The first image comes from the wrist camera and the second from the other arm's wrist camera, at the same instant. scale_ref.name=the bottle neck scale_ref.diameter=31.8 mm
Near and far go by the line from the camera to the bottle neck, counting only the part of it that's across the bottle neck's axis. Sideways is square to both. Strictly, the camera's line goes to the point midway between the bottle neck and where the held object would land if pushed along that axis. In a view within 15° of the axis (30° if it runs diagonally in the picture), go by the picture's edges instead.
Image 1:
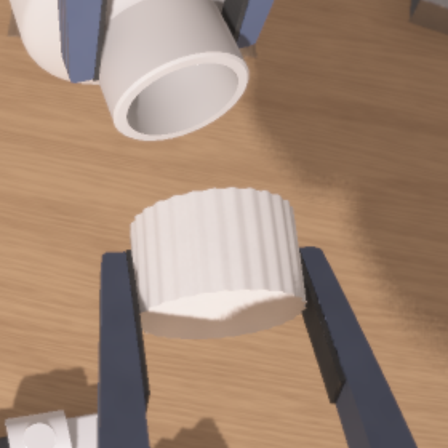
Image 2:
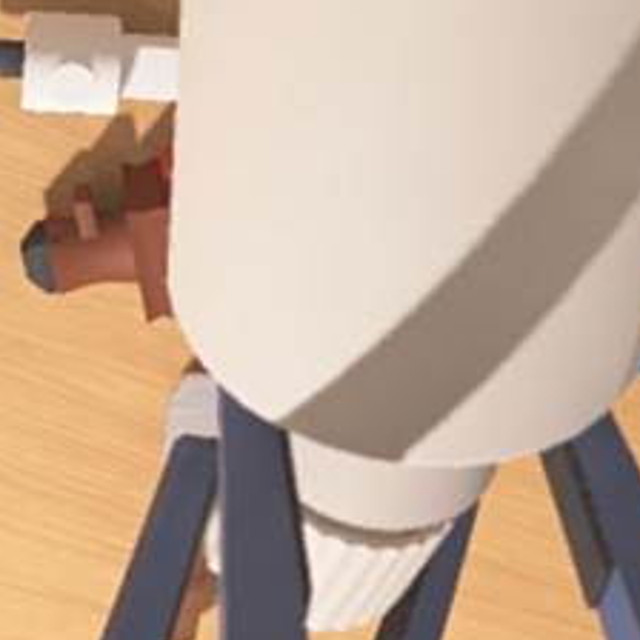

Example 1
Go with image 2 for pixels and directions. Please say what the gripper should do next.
Tilt the grasped lid's tail end 14.6 degrees right, pivoting on its leading end. Move the grasped lid 3.3 mm right and 17.7 mm to the near side. Then guide it straight on.
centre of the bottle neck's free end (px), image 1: (183, 101)
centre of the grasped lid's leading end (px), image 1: (212, 223)
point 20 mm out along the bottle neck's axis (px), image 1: (216, 178)
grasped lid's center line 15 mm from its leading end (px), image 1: (218, 286)
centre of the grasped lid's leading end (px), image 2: (355, 452)
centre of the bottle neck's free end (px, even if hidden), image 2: (381, 440)
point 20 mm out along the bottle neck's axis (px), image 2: (360, 535)
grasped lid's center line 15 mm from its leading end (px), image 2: (318, 511)
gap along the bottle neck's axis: 22.1 mm
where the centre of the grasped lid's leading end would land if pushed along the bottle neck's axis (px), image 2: (374, 346)
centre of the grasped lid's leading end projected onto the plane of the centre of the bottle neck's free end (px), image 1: (179, 141)
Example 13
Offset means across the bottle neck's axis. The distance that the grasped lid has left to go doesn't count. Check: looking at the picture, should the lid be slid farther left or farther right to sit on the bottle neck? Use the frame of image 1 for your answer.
Farther right
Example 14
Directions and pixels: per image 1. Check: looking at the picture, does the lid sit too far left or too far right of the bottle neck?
Too far left
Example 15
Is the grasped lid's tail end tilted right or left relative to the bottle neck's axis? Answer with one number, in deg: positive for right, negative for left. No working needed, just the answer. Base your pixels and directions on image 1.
-14.4
